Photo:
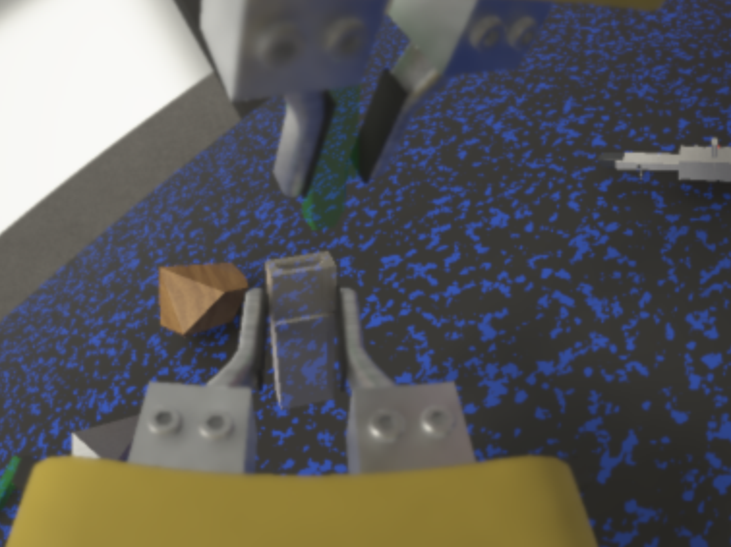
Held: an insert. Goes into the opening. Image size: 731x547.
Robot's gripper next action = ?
Swing the insert's rear end 2 degrees away from the camera, pivoting on its leading end. Roll it 8 degrees clockwise, as seen from its rear end. Move the insert 5 mm left and 2 mm toward the camera. Then slide it straight in.

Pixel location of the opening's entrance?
(300, 263)

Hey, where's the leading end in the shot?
(325, 227)

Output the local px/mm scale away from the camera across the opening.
2.7

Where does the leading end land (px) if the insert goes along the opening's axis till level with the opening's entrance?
(325, 259)

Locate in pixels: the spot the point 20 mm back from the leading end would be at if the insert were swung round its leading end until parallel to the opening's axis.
(325, 133)
